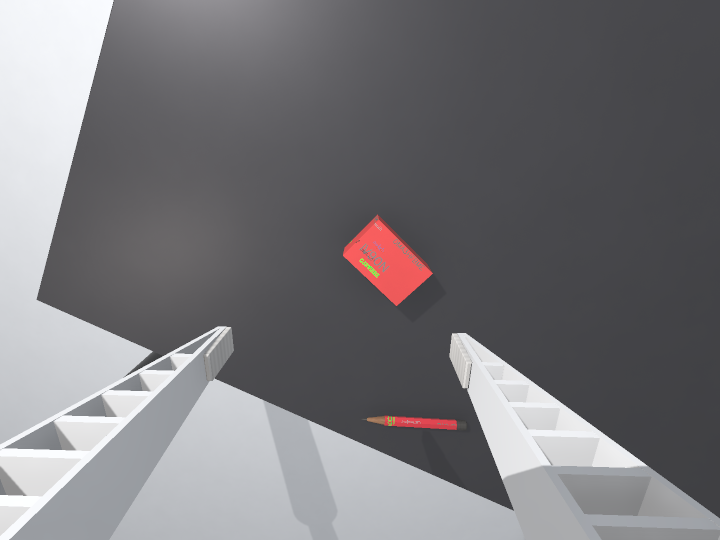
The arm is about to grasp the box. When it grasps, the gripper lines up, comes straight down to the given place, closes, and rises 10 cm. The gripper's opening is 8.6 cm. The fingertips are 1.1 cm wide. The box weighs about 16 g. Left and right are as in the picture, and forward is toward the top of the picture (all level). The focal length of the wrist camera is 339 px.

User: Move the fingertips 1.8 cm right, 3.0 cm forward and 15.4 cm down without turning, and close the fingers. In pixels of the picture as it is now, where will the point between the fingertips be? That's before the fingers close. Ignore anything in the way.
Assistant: [376, 211]

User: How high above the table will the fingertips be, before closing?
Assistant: 0.9 cm

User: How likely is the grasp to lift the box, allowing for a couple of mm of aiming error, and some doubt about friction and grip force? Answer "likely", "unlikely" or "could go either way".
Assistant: unlikely

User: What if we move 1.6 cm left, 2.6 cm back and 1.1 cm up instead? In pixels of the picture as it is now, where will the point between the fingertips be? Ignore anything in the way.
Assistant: [298, 416]

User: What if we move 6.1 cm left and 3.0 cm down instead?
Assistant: [218, 309]

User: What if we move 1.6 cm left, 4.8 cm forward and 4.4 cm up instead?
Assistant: [253, 252]

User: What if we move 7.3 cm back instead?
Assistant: [344, 482]

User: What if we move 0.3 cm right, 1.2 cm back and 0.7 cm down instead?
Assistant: [349, 358]

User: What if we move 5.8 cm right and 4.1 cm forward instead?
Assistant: [500, 241]

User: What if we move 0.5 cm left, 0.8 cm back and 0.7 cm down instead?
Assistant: [330, 348]

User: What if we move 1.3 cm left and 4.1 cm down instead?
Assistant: [321, 301]
